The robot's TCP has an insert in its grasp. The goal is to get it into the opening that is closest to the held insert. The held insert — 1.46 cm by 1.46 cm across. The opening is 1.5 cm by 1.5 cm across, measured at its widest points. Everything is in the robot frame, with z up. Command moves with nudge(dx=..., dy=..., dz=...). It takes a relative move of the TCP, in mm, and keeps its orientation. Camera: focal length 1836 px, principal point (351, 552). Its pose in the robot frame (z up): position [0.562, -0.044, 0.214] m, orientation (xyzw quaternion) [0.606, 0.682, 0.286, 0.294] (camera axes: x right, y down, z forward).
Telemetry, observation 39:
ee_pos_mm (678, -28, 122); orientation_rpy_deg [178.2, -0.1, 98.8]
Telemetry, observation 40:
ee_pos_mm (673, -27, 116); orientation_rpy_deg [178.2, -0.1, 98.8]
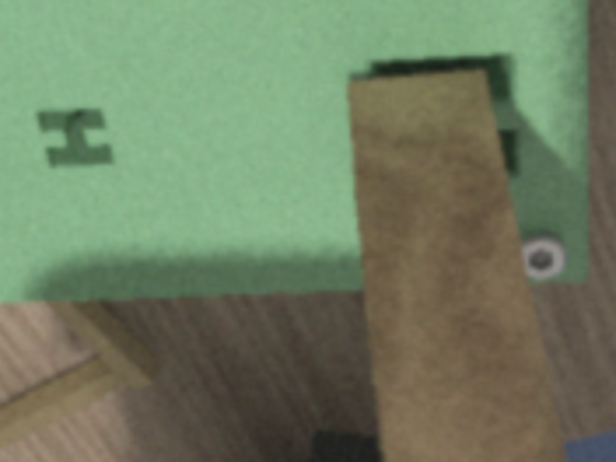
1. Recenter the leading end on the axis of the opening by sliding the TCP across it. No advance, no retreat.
nudge(dx=-1, dy=3, dz=0)
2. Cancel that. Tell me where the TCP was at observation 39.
(678, -28, 122)
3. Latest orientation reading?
[178.2, -0.1, 98.8]
